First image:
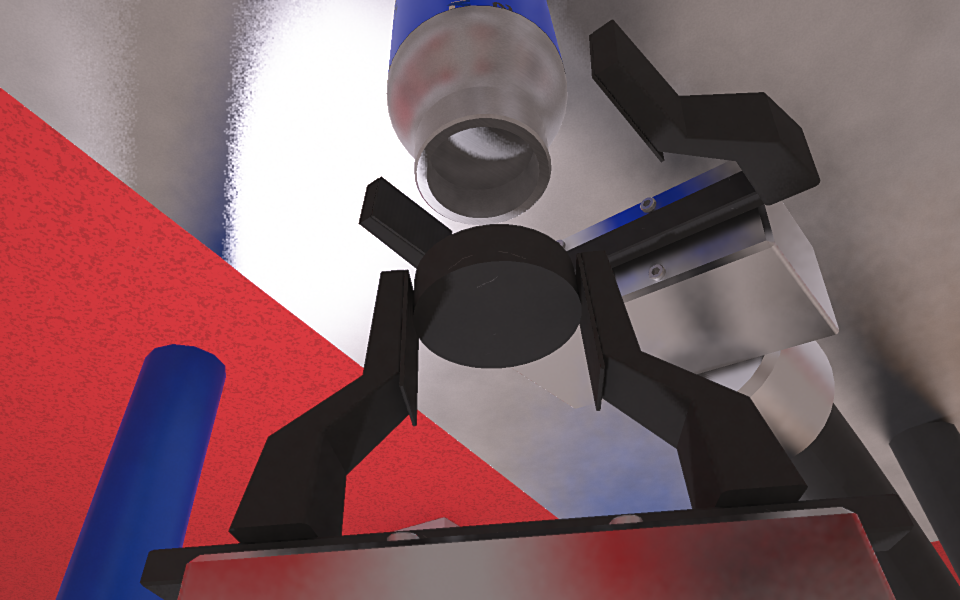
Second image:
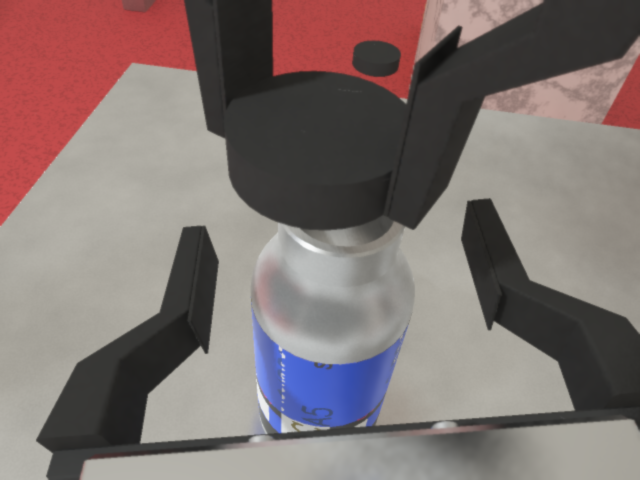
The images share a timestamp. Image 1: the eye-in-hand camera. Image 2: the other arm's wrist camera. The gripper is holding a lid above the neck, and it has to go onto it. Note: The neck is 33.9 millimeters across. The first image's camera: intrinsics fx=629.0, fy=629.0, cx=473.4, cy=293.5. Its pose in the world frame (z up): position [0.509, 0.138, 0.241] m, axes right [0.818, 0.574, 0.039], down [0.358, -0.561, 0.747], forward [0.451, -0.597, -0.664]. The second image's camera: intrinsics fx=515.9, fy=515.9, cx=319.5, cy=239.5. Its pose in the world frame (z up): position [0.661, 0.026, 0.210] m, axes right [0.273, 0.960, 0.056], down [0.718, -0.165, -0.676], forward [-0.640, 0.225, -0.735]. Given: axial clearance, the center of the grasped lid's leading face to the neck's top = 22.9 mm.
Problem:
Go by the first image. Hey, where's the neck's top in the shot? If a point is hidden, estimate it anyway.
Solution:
[483, 175]

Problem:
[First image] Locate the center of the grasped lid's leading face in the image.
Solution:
[494, 282]

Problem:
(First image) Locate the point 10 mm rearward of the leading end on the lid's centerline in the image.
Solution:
[496, 314]

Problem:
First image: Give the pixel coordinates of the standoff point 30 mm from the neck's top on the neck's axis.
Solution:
[489, 262]

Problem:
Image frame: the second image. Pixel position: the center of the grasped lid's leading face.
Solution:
[318, 166]

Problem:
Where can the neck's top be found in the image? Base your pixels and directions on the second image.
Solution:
[342, 206]

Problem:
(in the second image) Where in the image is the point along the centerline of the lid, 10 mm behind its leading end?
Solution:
[321, 127]

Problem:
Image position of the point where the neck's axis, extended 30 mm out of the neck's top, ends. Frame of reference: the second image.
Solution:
[354, 107]

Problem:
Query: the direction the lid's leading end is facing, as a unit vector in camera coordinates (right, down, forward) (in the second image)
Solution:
[-0.06, 0.68, 0.73]

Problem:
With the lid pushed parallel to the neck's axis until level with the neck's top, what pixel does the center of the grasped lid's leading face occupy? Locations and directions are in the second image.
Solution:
[313, 239]

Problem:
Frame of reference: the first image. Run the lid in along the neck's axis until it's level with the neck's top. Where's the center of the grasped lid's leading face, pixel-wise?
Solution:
[488, 218]

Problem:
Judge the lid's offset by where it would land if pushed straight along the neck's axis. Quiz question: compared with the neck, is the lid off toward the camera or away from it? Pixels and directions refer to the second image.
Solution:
Toward it

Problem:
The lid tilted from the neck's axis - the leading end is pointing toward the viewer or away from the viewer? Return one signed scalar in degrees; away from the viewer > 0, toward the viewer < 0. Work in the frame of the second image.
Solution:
0.0

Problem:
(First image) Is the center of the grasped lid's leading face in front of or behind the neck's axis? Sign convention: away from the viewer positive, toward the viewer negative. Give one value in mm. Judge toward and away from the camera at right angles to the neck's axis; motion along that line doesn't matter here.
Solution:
14.1
